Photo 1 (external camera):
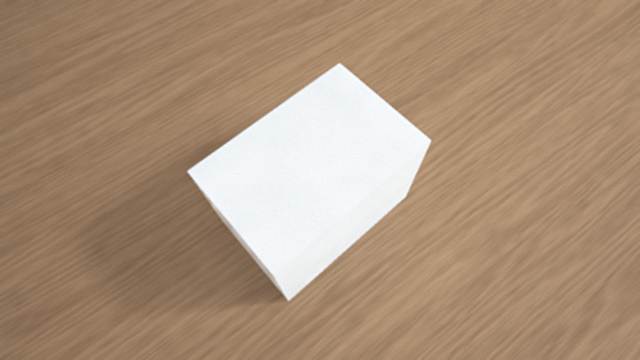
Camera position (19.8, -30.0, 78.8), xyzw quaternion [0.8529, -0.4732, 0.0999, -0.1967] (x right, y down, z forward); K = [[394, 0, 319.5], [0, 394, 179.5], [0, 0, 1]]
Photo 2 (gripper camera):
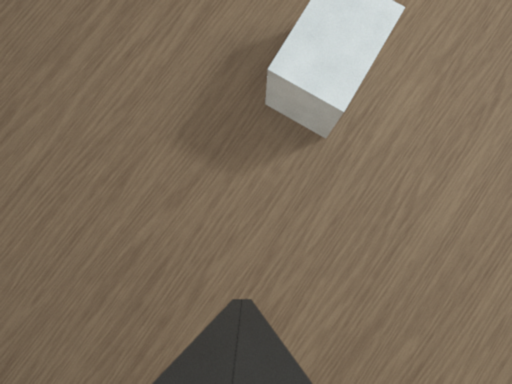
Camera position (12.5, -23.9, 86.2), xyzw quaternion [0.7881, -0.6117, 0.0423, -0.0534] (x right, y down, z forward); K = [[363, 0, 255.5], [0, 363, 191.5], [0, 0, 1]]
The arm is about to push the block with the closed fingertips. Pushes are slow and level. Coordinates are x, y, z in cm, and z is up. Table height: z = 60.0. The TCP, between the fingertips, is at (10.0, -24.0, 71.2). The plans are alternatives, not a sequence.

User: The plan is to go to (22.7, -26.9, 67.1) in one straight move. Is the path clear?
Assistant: Yes.

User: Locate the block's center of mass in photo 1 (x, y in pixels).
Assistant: (313, 186)

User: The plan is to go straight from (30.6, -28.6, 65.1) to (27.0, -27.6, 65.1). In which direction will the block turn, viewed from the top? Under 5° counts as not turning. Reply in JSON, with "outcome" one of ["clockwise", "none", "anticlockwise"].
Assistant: {"outcome": "clockwise"}

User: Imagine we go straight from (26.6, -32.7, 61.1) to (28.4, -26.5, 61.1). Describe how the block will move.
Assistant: It slides, and turns counterclockwise by about 30° (seen from above).

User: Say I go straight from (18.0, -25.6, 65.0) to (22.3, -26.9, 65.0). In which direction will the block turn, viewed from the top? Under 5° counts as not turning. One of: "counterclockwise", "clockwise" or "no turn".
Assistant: counterclockwise

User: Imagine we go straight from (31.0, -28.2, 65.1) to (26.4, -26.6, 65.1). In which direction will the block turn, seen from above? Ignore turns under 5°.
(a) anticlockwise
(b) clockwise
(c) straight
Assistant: b

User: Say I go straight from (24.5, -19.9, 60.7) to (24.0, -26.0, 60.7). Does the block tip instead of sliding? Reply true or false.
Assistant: false

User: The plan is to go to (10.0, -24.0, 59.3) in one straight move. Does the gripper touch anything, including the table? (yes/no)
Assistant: yes

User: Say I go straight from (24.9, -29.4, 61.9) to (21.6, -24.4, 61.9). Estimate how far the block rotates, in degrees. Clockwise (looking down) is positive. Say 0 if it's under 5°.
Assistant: 30

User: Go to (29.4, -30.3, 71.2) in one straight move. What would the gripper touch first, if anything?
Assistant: Nothing
